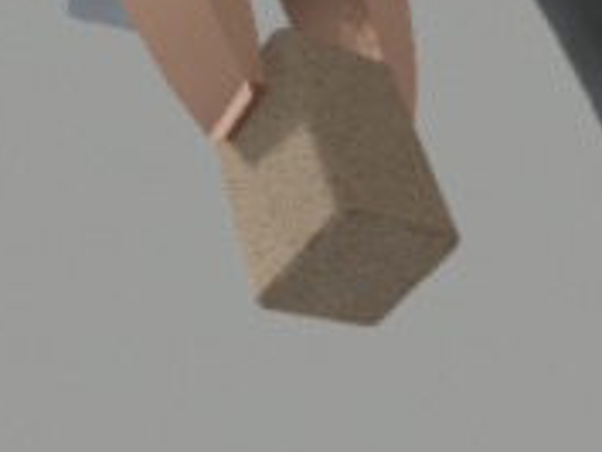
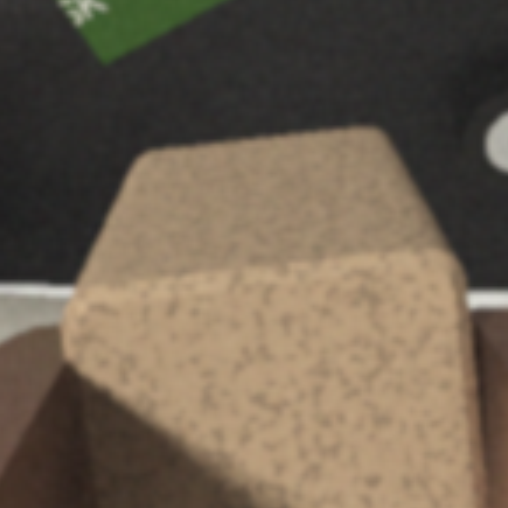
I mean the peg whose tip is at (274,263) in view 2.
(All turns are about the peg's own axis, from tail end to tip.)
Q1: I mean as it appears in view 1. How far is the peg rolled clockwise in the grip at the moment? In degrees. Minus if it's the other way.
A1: +4

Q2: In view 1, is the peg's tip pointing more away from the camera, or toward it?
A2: toward
